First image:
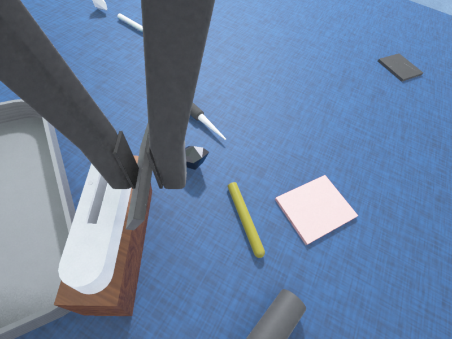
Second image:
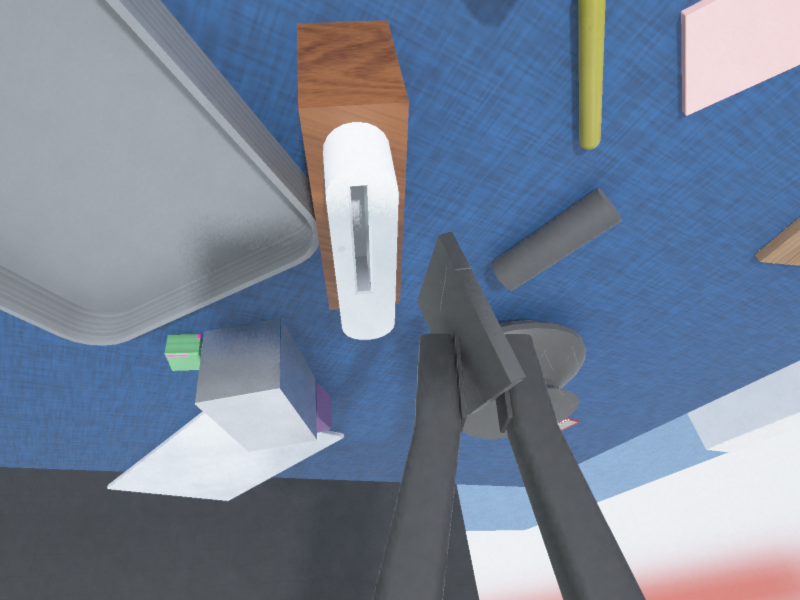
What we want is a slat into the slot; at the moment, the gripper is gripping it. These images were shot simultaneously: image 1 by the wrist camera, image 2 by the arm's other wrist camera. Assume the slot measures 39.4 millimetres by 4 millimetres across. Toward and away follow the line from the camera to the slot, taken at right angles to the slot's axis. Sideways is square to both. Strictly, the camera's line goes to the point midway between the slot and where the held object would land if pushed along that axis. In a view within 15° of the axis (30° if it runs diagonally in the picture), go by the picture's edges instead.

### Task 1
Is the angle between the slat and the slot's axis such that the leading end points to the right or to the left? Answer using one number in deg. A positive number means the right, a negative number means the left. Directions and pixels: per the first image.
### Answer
-7

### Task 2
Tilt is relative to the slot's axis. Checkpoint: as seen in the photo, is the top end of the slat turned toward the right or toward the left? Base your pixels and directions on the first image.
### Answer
right

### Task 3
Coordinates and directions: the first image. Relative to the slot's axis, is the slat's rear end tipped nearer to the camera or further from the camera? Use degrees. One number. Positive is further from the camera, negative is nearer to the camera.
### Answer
-20

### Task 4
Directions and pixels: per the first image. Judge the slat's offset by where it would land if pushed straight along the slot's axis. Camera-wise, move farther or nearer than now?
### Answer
Farther

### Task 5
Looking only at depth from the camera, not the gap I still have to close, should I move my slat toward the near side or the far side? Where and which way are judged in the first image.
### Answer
Toward the far side.

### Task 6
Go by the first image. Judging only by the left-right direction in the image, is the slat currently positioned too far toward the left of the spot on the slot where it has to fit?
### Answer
No

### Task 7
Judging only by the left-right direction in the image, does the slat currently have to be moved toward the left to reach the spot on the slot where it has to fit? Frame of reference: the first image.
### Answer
Yes
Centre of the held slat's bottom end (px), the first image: [137, 186]
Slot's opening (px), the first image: [102, 183]
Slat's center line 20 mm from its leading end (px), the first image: [142, 174]
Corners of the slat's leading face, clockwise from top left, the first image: [140, 145], [147, 147], [133, 230], [125, 229]
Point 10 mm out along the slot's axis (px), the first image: [96, 172]
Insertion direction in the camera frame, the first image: [-0.12, 0.54, 0.83]
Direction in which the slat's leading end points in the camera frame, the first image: [-0.38, 0.27, 0.88]
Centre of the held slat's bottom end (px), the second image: [431, 270]
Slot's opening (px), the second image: [362, 246]
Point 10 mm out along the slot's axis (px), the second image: [365, 275]
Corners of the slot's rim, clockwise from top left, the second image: [350, 188], [367, 186], [371, 292], [357, 293]
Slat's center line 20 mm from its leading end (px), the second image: [463, 338]
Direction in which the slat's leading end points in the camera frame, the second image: [-0.38, -0.87, 0.32]
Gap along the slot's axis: 7 mm
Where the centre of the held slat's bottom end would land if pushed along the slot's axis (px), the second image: [427, 251]
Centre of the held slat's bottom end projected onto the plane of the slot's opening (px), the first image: [139, 193]

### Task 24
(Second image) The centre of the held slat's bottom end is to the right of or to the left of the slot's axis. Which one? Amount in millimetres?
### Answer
17 mm right

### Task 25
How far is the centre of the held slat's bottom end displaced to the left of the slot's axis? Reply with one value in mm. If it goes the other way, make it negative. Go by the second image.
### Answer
-17
